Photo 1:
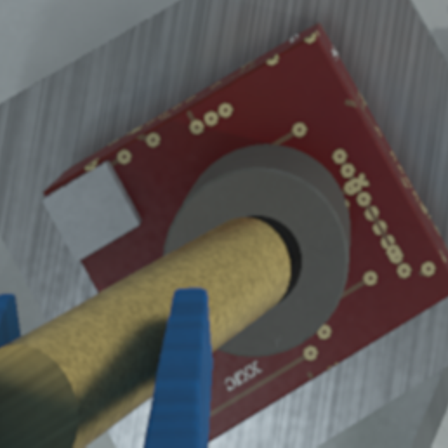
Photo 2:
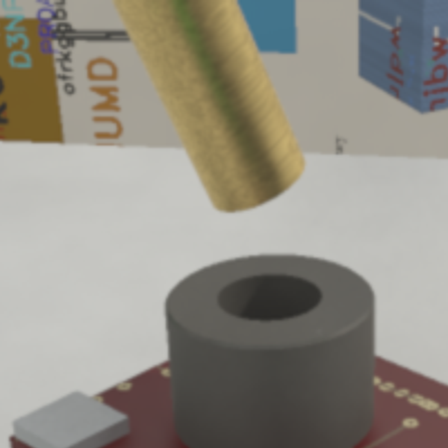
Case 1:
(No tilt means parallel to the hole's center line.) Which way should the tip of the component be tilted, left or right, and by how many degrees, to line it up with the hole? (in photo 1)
Left, 20.3 degrees
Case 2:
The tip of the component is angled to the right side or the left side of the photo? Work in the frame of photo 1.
It is angled to the right side.
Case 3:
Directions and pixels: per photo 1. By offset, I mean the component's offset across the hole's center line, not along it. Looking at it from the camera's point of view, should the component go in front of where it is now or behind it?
behind
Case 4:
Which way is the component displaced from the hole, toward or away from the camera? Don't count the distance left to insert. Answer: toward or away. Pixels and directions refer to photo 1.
toward
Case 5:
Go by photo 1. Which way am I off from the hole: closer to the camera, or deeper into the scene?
Closer to the camera.
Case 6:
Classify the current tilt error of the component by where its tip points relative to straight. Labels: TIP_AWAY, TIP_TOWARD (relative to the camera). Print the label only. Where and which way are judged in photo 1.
TIP_TOWARD
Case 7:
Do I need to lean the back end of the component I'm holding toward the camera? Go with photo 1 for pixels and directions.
Yes.
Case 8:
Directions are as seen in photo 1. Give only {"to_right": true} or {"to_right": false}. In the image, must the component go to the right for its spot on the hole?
{"to_right": true}
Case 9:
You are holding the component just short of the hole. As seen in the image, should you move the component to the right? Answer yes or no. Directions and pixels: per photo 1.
Yes
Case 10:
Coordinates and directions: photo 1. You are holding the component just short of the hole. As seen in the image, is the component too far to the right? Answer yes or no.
No
